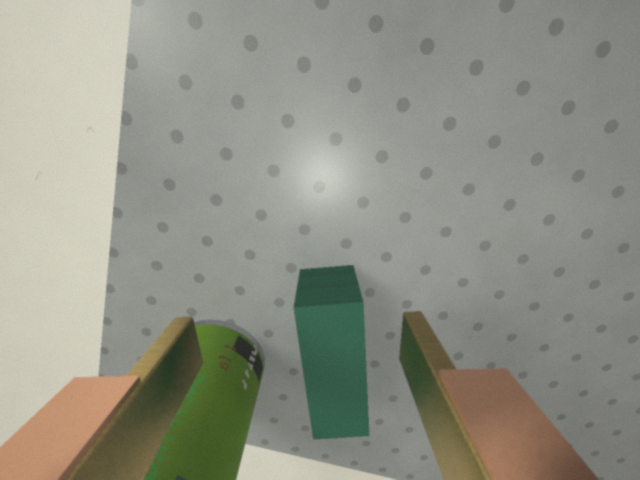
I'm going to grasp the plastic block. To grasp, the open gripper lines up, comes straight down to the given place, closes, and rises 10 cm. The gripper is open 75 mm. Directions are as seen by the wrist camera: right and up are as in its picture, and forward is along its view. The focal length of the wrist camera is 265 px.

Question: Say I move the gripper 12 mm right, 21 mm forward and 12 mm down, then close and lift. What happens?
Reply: The fingers miss it, and close on air.

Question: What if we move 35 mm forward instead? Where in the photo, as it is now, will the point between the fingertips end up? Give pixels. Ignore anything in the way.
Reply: (304, 310)

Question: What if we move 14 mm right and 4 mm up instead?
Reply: (336, 325)

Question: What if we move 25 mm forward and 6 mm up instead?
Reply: (303, 304)
